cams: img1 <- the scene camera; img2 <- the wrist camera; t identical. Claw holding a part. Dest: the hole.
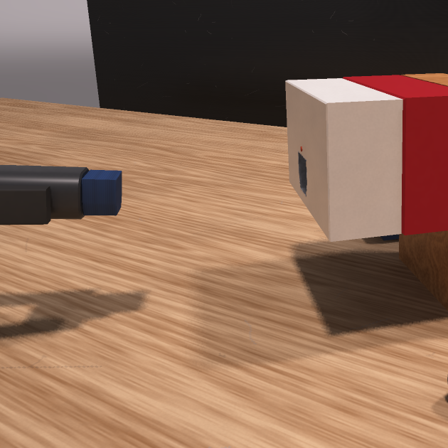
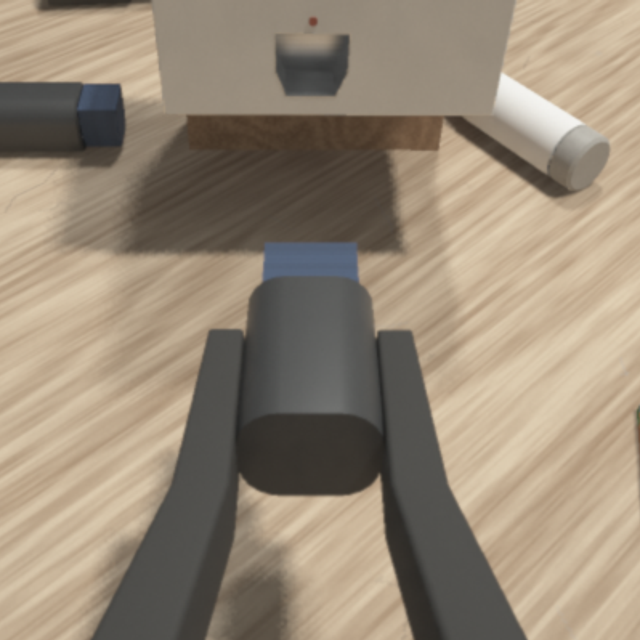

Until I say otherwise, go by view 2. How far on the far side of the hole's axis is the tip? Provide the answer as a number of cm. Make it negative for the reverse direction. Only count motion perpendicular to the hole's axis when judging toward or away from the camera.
0.22
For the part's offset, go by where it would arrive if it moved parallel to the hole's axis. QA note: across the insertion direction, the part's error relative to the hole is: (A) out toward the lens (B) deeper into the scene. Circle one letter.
B
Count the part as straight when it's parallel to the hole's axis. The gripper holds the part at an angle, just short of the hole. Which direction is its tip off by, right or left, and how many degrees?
Right, 2 degrees
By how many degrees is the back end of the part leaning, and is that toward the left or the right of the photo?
2°, toward the left.
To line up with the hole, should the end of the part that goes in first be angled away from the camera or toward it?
toward
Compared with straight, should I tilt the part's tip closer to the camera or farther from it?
Closer to the camera.
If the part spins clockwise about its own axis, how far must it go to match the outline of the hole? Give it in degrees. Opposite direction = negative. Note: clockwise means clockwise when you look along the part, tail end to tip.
1
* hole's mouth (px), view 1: [302, 174]
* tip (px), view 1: [119, 193]
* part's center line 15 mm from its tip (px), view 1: [74, 192]
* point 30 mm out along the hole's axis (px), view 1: [224, 180]
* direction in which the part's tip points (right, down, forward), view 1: [0.97, 0.03, 0.25]
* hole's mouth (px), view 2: [311, 65]
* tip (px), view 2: [310, 276]
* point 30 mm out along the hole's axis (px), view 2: [317, 141]
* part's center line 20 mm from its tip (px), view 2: [310, 352]
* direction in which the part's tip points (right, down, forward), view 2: [0.00, -0.68, 0.73]
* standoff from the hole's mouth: 6.73 cm
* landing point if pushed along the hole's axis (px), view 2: [299, 76]
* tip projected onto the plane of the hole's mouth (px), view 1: [301, 178]
